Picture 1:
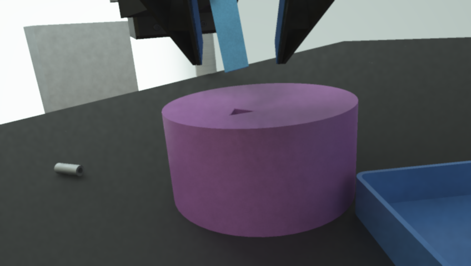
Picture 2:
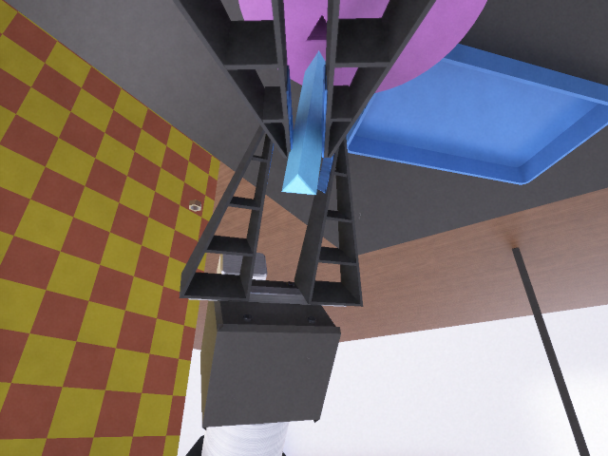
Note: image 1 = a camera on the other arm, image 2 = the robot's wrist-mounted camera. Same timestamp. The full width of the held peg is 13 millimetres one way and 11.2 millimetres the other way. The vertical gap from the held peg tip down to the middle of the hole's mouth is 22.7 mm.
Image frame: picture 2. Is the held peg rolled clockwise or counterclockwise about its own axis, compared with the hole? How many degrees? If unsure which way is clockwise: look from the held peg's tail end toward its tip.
1° counterclockwise
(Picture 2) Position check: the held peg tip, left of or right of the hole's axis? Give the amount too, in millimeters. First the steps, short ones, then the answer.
Tip at x=318, y=65, hole at x=321, y=32
Gap along the axis ≈ 22.7 mm
Pushed straight in, it lands at x=317, y=35
Its miss has a component of 4.0 px left
Scale that way ≈ 2.05 px/mm
Offset = 4.0 / 2.05 = 2.0 mm
Answer: 2.0 mm left
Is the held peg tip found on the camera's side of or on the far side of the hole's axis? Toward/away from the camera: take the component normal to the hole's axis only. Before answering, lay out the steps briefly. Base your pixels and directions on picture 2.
Picture 2: tip at x=318, y=65, hole at x=321, y=32
Picture 1: tip at x=234, y=69, hole at x=239, y=111
Let g be the gap along the axis, d the offset away from picture 2's camera, and s the offset to the right in picture 2
s ≈ -2.0 mm
In picture 2 it looks 13.1 mm out along the axis: 0.52 g + 0.85 d + 0.01 s = 13.1
In picture 1 it looks 21.4 mm out along the axis: 0.97 g - 0.22 d + 0.1 s = 21.4
Solving: g = 22.6 mm, d = 1.6 mm
Answer: Far side
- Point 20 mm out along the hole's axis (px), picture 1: x=237, y=73
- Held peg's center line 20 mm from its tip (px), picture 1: x=226, y=28
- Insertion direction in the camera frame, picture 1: [0.07, 0.95, 0.30]
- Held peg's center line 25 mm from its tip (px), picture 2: x=312, y=102
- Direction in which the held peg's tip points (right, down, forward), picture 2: [0.13, -0.86, 0.49]
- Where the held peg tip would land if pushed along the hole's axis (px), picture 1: x=237, y=112
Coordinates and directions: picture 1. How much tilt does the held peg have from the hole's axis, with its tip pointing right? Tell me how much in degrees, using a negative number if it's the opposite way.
7
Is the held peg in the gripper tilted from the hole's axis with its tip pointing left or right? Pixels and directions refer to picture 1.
Right
